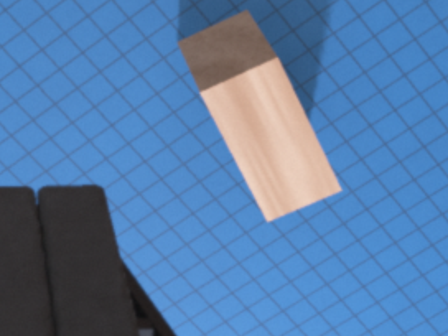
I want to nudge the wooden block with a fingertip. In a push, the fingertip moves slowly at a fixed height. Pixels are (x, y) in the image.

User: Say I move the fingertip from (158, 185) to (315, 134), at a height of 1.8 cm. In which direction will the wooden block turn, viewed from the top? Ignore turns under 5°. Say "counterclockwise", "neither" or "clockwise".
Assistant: counterclockwise
